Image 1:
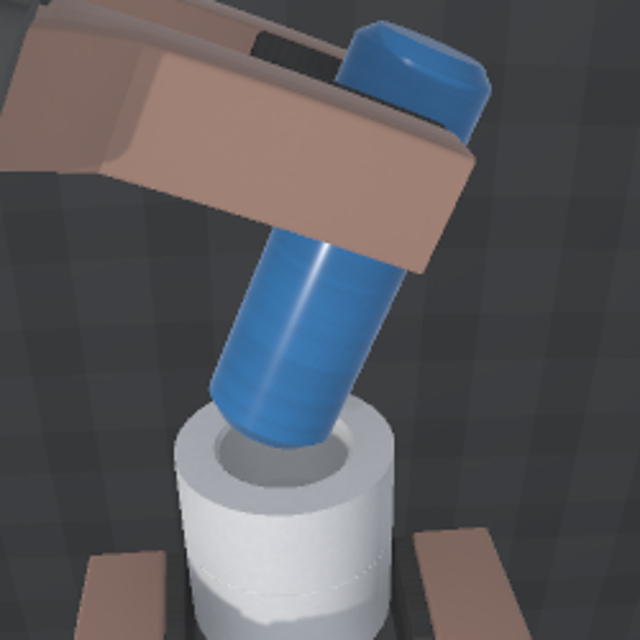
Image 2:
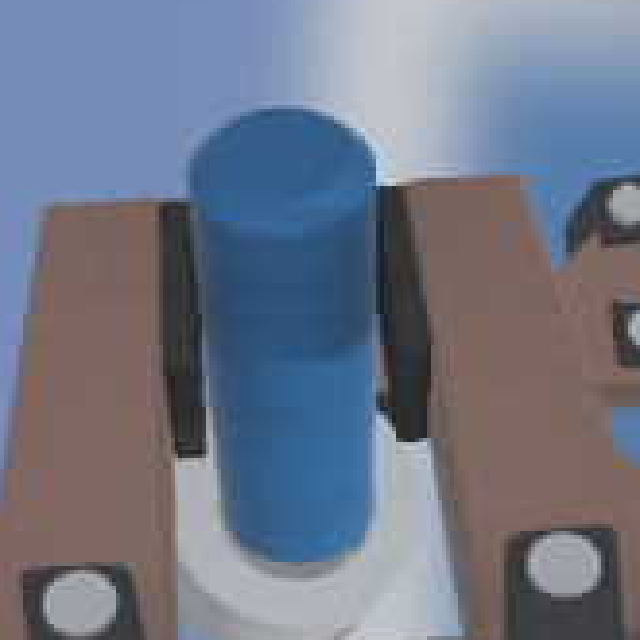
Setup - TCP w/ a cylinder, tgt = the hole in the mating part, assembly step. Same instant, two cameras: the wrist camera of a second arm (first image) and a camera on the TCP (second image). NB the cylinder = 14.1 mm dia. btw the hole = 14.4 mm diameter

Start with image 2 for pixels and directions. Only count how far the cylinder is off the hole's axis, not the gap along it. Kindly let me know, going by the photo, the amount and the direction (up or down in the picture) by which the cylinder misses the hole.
Down, 1.9 mm
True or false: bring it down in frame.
False
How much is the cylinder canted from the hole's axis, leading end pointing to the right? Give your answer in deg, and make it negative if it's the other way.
7
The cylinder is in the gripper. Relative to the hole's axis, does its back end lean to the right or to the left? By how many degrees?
7° left
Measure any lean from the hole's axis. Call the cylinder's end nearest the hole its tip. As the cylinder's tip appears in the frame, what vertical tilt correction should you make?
Tip tilted up
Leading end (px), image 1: (265, 420)
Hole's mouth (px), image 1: (283, 444)
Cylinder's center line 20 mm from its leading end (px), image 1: (335, 258)
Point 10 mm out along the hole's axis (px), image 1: (280, 367)
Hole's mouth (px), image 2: (294, 500)
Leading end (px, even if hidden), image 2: (298, 512)
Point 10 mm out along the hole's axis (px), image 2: (305, 474)
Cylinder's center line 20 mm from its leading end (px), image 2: (291, 369)
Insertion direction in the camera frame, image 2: [-0.14, 0.45, 0.88]
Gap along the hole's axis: 3.2 mm
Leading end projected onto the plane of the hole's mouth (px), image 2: (294, 519)
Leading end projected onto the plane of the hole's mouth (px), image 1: (266, 444)
